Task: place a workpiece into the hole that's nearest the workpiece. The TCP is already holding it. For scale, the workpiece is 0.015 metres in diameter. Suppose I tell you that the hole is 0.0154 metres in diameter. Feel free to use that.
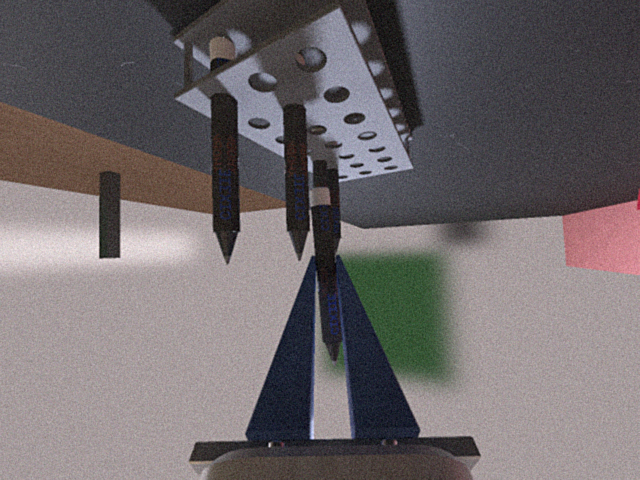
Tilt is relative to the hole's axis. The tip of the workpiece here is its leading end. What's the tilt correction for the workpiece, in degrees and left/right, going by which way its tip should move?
3° right
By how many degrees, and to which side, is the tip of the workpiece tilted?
3° to the left
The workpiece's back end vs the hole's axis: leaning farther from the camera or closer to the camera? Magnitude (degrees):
0°
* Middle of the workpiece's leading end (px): [319, 189]
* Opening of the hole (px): [316, 130]
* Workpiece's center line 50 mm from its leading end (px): [325, 255]
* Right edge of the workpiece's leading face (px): [327, 188]
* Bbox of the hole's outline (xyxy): [306, 125, 327, 135]
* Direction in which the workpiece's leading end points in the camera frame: [-0.09, -1.00, 0.04]
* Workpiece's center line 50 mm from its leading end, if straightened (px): [321, 256]
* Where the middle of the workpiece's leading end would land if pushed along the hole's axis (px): [316, 131]
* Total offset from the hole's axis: 1 mm
